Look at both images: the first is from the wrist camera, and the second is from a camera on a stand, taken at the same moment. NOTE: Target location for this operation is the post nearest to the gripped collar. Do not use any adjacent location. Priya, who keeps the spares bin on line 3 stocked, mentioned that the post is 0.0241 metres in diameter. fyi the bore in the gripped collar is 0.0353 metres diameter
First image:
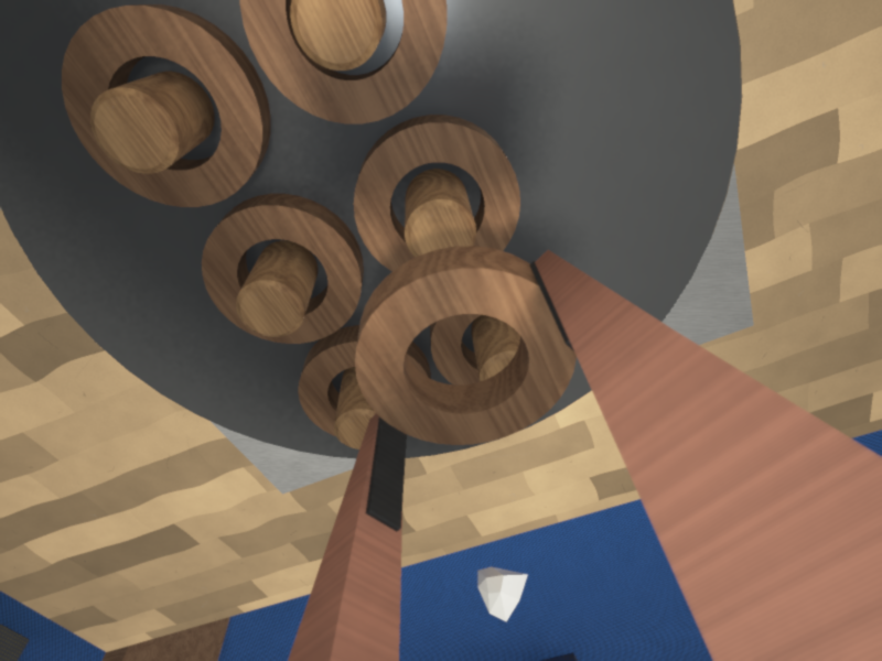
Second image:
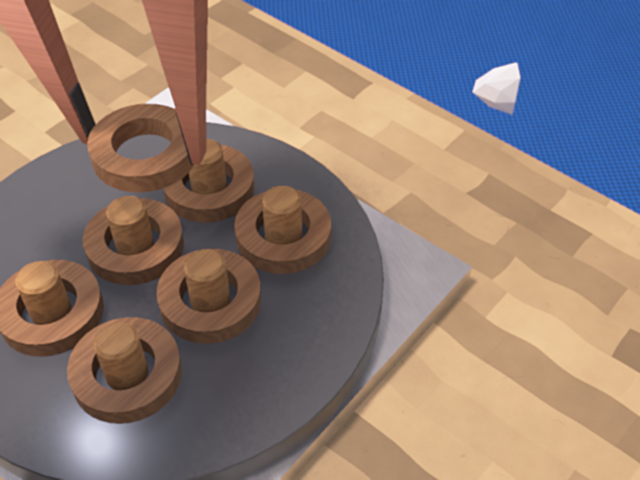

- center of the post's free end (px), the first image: (440, 236)
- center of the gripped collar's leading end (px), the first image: (462, 339)
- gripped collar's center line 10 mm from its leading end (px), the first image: (465, 359)
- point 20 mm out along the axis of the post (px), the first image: (444, 263)
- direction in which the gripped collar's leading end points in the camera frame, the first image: [-0.05, -0.56, 0.83]
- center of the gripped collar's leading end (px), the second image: (145, 154)
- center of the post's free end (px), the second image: (125, 207)
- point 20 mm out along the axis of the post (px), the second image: (119, 185)
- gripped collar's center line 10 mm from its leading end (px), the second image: (142, 142)
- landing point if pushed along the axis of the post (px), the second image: (153, 192)
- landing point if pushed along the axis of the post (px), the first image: (454, 287)

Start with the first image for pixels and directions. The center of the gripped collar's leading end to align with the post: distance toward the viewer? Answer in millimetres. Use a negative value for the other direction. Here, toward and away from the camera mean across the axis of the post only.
20.0

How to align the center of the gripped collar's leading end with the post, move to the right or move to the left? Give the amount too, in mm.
left, 2.1 mm

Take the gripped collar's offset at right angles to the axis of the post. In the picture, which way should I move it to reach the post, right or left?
left

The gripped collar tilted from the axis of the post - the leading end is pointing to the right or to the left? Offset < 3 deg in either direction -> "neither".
neither

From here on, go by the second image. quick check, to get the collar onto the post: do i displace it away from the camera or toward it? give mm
toward the camera, 7.6 mm

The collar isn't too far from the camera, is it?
Yes, it is.
